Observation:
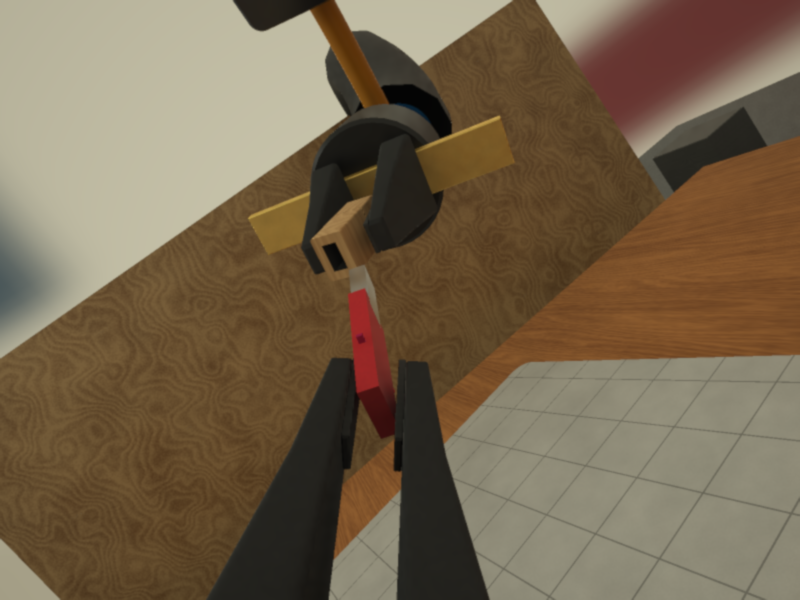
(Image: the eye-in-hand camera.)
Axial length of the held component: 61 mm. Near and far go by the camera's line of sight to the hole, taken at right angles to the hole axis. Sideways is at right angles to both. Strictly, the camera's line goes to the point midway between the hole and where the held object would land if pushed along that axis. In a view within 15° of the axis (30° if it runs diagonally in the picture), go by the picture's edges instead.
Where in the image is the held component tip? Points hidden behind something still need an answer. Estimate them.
(361, 278)

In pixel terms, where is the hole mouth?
(334, 257)

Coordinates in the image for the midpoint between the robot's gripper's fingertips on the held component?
(379, 374)

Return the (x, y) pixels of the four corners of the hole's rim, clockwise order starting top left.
(321, 246), (335, 242), (348, 268), (334, 271)

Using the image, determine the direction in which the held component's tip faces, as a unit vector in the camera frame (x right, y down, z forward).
[-0.13, -0.55, 0.82]

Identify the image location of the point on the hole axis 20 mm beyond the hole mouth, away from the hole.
(310, 286)

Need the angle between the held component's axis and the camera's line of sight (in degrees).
31.5°

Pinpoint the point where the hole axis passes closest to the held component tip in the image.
(327, 265)

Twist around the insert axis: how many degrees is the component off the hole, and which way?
5.8°, clockwise

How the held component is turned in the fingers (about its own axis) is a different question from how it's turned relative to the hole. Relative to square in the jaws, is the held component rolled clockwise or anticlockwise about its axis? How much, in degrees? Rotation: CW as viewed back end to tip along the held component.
Anticlockwise, 19.4°

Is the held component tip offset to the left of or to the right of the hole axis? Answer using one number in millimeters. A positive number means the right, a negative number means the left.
11.4

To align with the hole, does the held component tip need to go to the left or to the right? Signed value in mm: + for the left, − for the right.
11.4

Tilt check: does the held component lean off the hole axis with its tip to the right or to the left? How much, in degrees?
Left, 20.1°

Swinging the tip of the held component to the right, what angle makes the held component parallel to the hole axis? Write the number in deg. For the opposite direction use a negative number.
20.1
